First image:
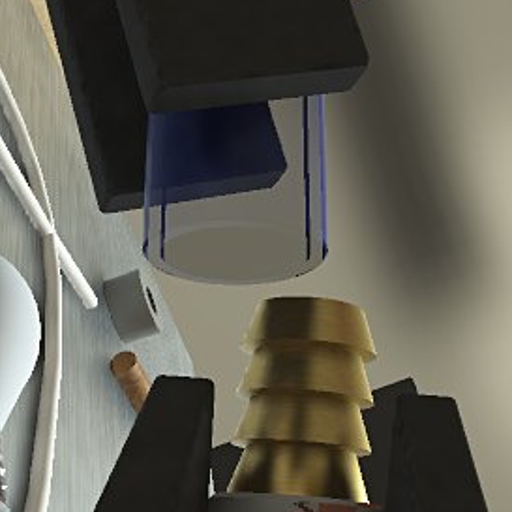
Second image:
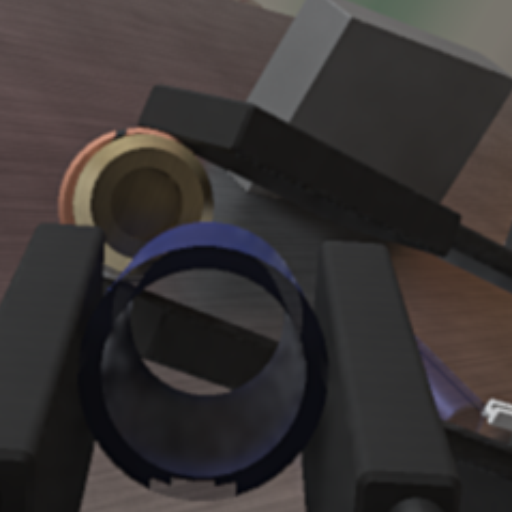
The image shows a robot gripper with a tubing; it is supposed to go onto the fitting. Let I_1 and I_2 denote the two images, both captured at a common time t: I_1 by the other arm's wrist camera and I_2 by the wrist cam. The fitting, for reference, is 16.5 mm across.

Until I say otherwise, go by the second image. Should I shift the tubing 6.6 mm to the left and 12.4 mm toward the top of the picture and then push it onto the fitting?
No. Swing the tubing's rear end 7 degrees to the right and 3 degrees toward the top of the picture, pivoting on its leading end. Then make that move, and guide it straight on.
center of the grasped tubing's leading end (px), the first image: (235,255)
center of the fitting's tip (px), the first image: (311,309)
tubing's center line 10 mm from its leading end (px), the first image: (236,174)
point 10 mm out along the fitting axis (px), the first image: (317,230)
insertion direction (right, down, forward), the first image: [-0.07, 0.95, -0.31]
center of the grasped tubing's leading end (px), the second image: (207,316)
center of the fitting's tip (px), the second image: (147,203)
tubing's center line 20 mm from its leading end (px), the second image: (205,345)
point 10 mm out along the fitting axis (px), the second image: (152,203)
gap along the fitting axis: 3.0 mm
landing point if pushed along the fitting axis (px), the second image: (204,314)
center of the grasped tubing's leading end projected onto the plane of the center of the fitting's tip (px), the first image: (233,281)
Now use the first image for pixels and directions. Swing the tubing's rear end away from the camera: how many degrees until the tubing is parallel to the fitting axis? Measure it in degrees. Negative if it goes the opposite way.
-5
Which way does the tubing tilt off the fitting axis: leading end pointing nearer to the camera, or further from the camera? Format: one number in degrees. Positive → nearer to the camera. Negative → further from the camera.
5
